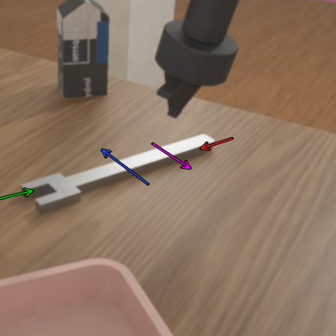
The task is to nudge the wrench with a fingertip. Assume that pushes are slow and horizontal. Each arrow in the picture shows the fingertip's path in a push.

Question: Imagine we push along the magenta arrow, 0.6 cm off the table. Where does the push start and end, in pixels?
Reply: From (152, 143) to (189, 168)

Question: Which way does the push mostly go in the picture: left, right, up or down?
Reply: right

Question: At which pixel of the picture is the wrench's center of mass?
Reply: (119, 170)

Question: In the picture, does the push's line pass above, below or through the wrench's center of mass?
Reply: Above it

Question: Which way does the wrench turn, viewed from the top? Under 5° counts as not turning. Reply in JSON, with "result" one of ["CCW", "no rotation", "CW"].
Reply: {"result": "CW"}
